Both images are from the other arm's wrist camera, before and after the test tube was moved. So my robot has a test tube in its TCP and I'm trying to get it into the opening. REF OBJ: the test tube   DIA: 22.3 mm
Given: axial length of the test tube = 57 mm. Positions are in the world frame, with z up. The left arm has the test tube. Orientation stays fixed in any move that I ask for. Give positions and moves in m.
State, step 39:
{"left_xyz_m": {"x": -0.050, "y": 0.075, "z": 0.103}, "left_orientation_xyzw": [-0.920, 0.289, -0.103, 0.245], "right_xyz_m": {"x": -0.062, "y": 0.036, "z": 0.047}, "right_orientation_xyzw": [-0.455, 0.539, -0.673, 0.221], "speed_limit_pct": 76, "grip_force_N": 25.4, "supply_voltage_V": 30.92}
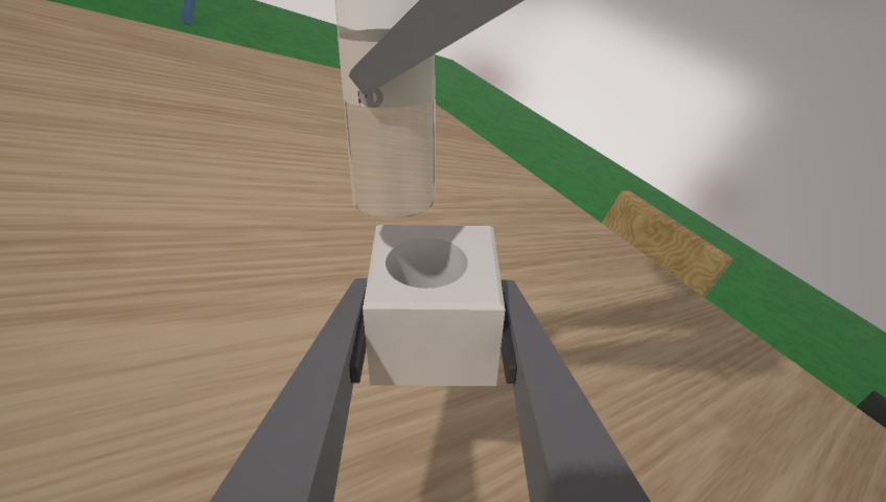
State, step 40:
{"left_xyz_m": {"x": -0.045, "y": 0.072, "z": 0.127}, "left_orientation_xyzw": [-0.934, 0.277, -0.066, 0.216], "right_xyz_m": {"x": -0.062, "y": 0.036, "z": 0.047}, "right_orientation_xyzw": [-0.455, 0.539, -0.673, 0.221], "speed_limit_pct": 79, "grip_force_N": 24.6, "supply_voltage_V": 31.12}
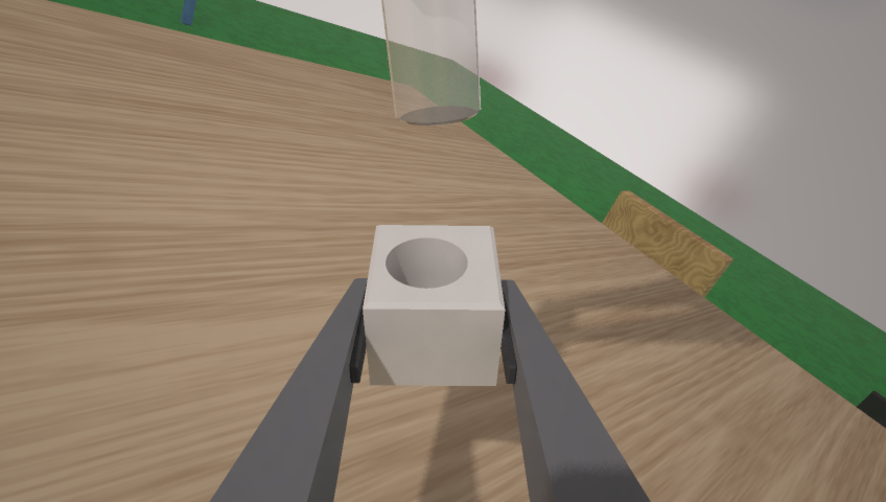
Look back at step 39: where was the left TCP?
{"x": -0.050, "y": 0.075, "z": 0.103}

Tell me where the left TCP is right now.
{"x": -0.045, "y": 0.072, "z": 0.127}
